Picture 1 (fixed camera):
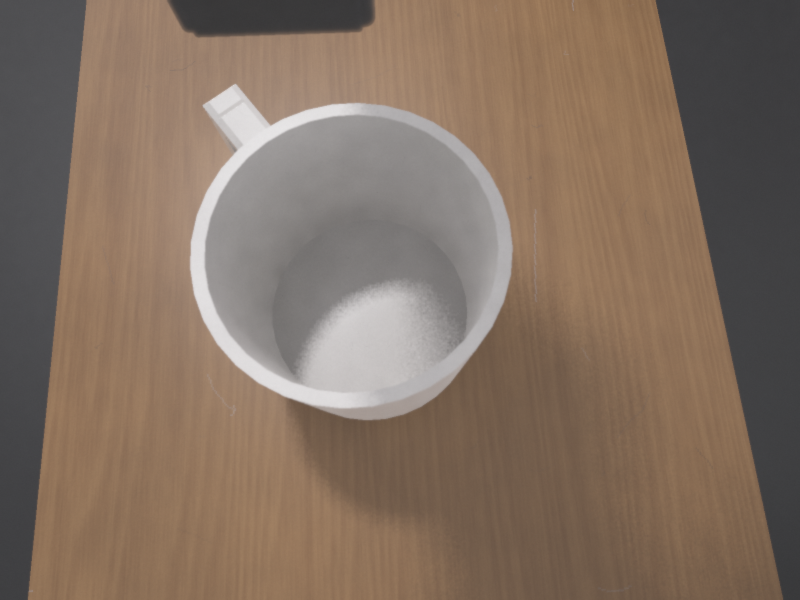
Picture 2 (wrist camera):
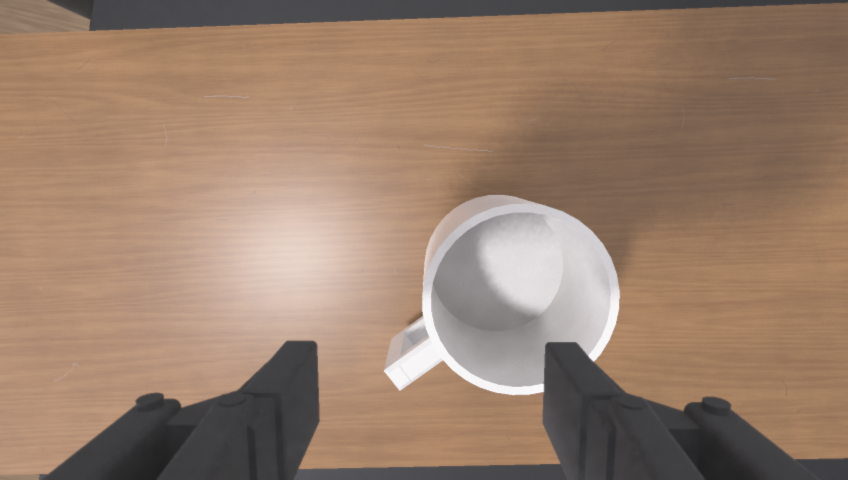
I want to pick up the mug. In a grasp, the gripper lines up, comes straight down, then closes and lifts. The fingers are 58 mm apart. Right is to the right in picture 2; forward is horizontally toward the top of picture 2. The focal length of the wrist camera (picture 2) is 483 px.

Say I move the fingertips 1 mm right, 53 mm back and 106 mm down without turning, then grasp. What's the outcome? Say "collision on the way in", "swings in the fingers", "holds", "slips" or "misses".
slips

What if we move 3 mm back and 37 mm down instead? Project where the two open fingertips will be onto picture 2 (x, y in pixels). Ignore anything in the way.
(344, 345) and (517, 345)

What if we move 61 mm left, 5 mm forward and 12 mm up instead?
(51, 382) and (295, 383)

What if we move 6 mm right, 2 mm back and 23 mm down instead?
(354, 358) and (544, 359)

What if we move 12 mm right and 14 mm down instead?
(371, 361) and (573, 362)

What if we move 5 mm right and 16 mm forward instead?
(336, 324) and (564, 325)

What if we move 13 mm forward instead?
(317, 332) and (545, 333)
